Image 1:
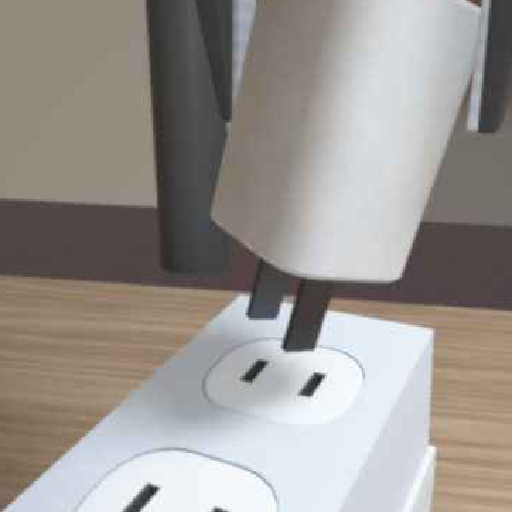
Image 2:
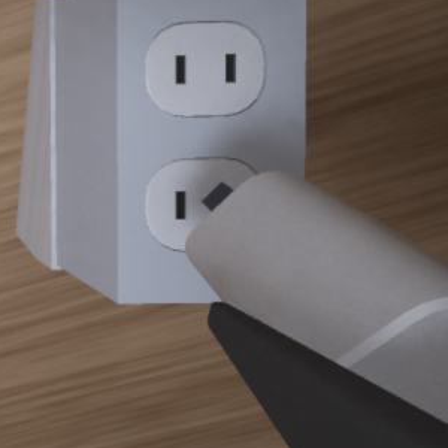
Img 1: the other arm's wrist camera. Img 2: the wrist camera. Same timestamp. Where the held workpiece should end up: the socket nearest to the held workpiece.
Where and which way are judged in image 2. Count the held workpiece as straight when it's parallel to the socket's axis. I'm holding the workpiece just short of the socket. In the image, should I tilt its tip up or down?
Down
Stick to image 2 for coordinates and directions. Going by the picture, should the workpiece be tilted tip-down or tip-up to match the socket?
tip-down
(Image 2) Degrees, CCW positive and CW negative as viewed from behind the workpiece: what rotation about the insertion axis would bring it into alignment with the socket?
31°
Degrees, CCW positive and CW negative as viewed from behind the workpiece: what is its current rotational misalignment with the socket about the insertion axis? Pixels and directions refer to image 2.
-31°
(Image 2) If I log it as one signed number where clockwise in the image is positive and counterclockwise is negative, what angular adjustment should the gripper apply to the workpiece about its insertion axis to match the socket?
-31°
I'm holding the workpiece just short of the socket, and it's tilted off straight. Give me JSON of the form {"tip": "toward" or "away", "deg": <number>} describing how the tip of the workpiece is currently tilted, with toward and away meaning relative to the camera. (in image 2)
{"tip": "away", "deg": 9}
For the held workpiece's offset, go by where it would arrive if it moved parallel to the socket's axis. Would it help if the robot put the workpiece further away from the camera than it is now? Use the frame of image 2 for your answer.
Yes
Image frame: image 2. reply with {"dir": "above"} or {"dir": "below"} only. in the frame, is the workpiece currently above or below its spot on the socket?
{"dir": "above"}
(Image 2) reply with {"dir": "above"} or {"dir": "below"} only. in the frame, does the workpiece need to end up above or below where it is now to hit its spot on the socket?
{"dir": "below"}
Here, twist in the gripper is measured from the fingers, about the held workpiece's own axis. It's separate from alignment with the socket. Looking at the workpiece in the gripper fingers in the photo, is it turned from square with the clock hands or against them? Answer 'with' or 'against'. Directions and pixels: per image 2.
with
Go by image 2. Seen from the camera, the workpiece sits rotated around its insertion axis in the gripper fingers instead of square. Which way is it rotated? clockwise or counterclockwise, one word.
clockwise
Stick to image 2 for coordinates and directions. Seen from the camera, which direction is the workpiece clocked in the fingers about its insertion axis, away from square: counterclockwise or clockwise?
clockwise
